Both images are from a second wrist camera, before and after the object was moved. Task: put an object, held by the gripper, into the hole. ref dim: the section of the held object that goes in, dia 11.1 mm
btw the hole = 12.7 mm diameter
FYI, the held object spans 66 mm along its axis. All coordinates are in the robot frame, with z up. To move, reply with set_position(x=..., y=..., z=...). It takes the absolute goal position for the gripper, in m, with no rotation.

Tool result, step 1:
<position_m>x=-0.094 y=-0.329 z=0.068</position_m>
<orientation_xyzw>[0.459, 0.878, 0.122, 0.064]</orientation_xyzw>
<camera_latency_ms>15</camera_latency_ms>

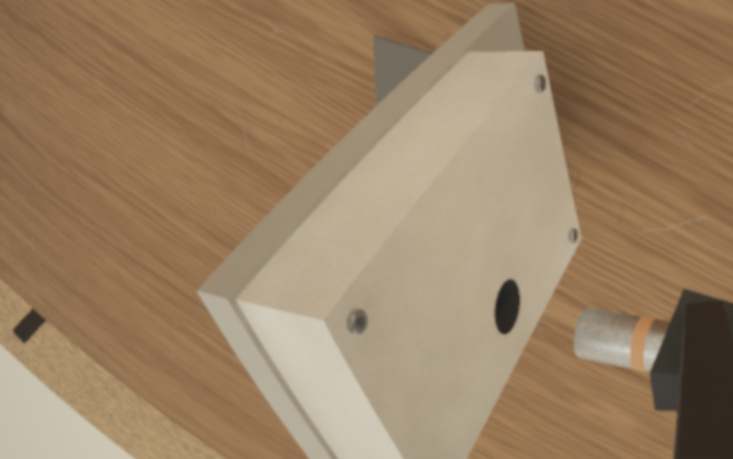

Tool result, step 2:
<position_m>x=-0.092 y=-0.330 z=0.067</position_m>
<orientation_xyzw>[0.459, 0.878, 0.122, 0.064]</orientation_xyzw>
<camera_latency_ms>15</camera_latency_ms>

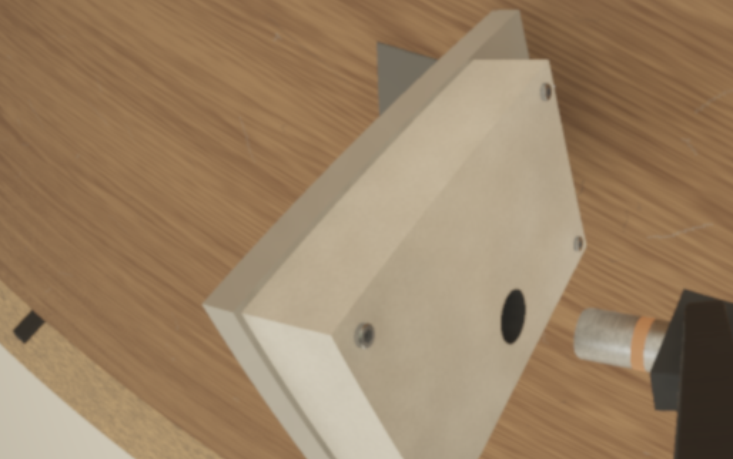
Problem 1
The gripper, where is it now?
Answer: x=-0.092 y=-0.330 z=0.067
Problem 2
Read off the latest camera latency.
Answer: 15 ms
